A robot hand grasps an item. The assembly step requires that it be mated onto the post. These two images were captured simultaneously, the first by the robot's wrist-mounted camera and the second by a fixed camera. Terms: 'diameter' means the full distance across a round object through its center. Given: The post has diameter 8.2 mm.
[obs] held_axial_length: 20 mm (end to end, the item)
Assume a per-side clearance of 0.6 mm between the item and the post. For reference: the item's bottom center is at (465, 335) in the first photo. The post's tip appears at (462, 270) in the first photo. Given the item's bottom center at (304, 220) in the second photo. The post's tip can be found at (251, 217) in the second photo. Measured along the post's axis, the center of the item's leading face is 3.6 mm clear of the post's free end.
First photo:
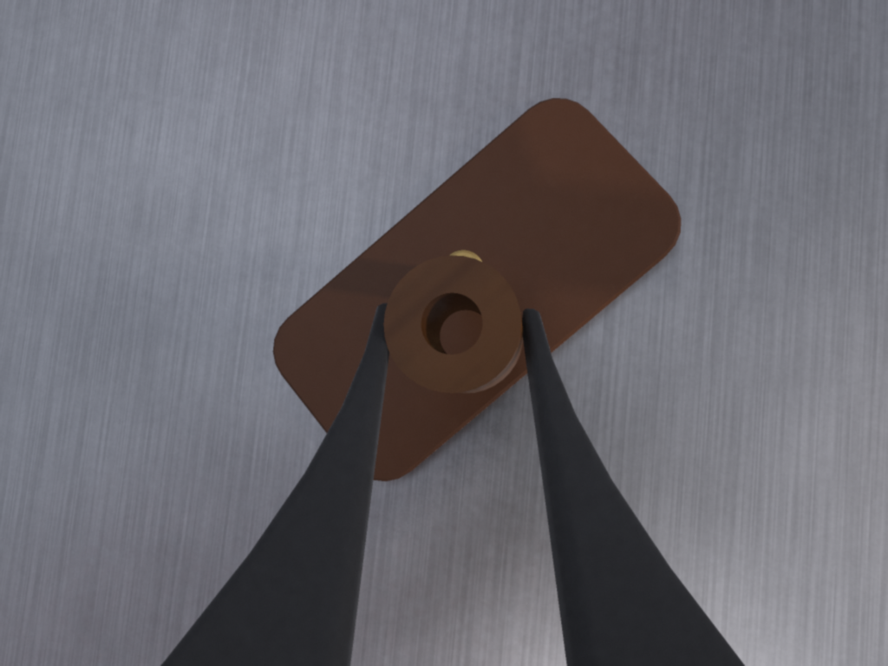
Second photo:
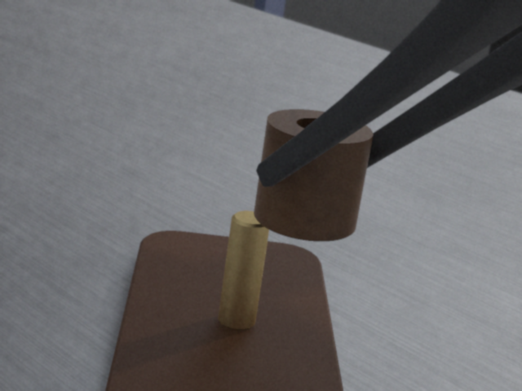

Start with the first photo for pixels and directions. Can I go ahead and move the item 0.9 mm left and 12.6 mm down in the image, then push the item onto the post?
No. That move goes the wrong way. Shift the item 0.9 mm left and 12.6 mm up in the image. Then slide it straight on.
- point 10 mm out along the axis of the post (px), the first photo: (456, 259)
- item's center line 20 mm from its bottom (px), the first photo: (451, 323)
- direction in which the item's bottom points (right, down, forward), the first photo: [0.14, 0.09, 0.99]
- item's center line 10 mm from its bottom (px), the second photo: (312, 174)
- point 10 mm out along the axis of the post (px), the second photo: (257, 172)
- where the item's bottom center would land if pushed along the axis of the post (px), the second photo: (301, 237)
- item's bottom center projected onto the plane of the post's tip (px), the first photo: (467, 337)
